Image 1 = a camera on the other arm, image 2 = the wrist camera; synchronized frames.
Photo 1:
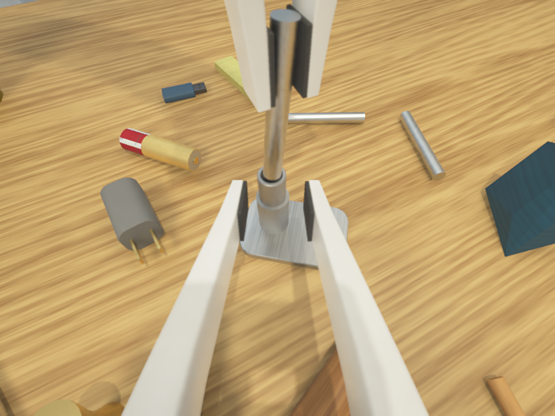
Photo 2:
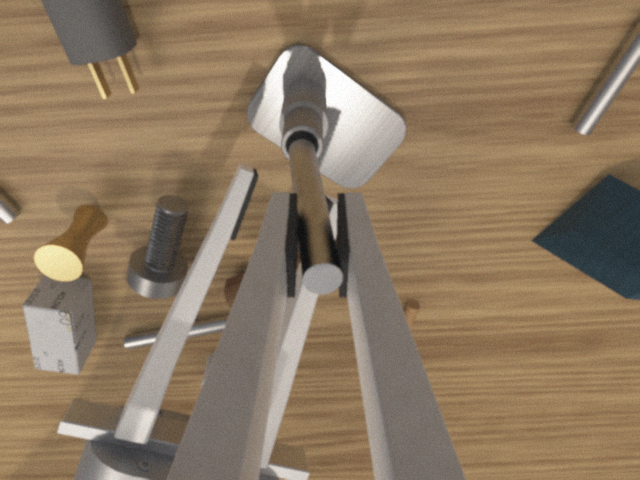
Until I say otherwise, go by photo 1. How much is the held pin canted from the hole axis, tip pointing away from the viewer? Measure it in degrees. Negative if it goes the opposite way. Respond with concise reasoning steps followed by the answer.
If it were straight, the held pin would be seen about 41° from end-on
It's seen about 43° from end-on
Its back end leans 43 - 41 = 2° away from the viewer, so its tip points toward the viewer
Answer: -2
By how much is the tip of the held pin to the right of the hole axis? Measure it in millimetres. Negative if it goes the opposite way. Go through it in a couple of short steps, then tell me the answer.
Tip at [272, 173], hole at [271, 174]
Gap along the axis ≈ 2.3 mm
Pushed straight in, it lands at [272, 175]
Its miss has a component of 0.8 px to the right
Scale that way ≈ 1.9 px/mm
Offset = 0.8 / 1.9 = 0.4 mm
Answer: +0.4
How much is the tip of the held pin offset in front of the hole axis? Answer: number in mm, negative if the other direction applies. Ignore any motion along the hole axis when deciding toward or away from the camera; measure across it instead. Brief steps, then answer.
Photo 1: tip at [272, 173], hole at [271, 174]
Photo 2: tip at [301, 151], hole at [302, 146]
Let g be the gap along the axis, d the offset away from photo 1's camera, and s the offset to the right in photo 1
s ≈ 0.4 mm
In photo 1 it looks 0.7 mm out along the axis: 0.65 g + 0.76 d = 0.7
In photo 2 it looks 2.0 mm out along the axis: 0.41 g - 0.87 d + 0.26 s = 2.0
Solving: g = 2.3 mm, d = -1.1 mm
Answer: +1.1
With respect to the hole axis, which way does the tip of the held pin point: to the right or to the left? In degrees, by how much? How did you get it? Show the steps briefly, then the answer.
Tip at [272, 173]
50 mm back along its center line: [279, 81]
If it were straight, that would be at [267, 83]
The difference has a component of 12.5 px to the right
At about 2.71 px/mm, that's 12.5 / 2.71 = 4.6 mm
Its back end leans asin(4.6 / 50) = 5° that way, so its tip points to the left
Answer: left, 5°
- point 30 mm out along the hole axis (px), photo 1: [269, 129]
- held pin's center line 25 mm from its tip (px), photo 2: [307, 185]
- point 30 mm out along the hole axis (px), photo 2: [299, 186]
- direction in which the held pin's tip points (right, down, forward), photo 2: [-0.10, -0.58, 0.81]
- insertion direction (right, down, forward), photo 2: [0.00, -0.58, 0.81]
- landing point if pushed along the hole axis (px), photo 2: [302, 149]
